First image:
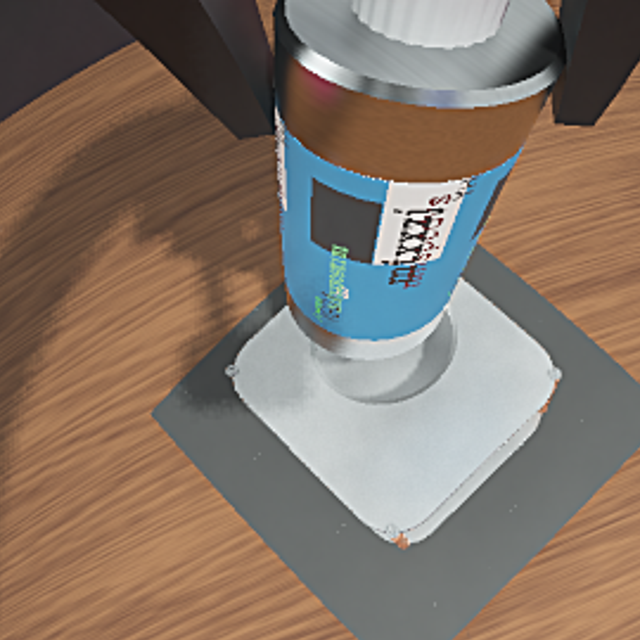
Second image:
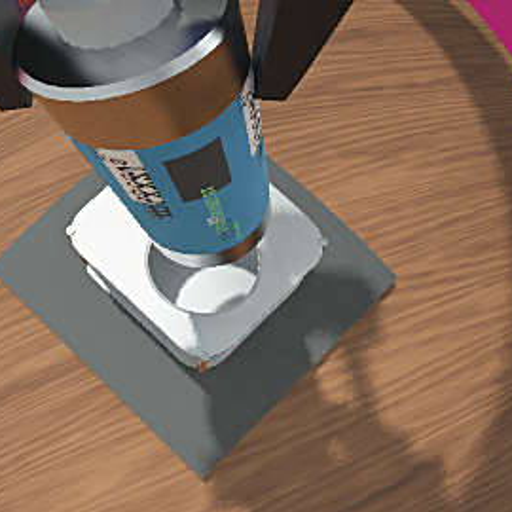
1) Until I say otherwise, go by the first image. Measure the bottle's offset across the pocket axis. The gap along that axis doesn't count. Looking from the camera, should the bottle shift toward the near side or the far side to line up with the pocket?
Far side
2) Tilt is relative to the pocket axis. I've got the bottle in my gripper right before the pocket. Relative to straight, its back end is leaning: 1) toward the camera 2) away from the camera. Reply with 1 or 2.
1
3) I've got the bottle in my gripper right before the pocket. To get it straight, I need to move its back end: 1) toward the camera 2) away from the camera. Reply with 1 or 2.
2
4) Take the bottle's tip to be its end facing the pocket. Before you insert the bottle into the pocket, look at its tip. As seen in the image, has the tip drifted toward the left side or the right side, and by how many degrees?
The left side, 12 degrees
